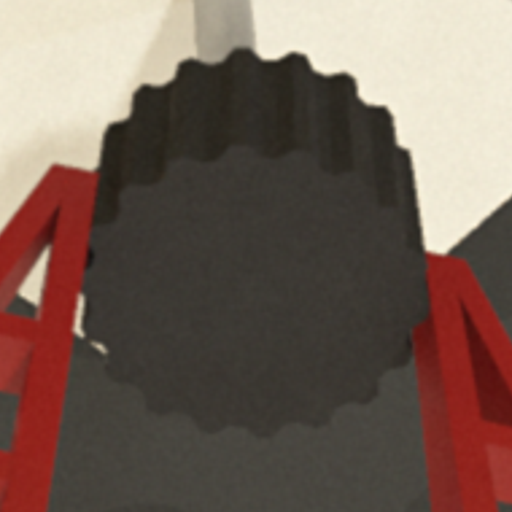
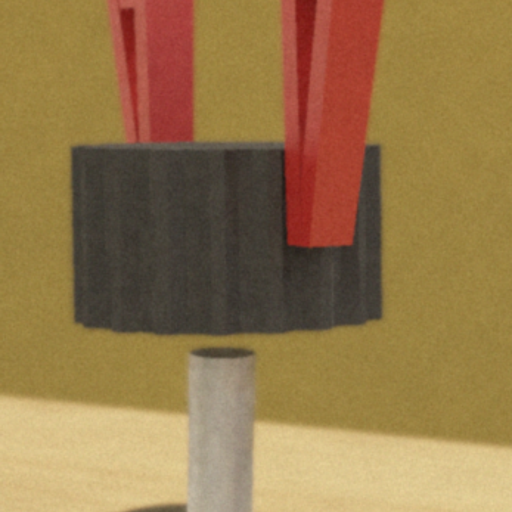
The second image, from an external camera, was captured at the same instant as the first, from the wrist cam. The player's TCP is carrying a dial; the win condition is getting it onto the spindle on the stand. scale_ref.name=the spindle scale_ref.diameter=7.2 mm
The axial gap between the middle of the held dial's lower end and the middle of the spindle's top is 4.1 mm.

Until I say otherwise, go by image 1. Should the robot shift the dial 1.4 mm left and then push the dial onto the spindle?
No. Swing the dial's rear end 4 degrees right, pivoting on its leading end. Then make that move, and slide it straight on.
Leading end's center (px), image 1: [253, 189]
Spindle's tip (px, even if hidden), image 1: [238, 167]
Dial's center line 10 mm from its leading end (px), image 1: [253, 243]
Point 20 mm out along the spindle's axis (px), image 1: [248, 280]
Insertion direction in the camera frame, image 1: [-0.06, -0.47, 0.88]
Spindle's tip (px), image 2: [222, 352]
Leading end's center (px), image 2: [230, 318]
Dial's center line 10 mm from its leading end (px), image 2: [229, 227]
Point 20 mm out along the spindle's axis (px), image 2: [225, 173]
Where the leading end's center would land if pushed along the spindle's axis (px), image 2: [230, 354]
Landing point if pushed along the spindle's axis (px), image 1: [251, 168]
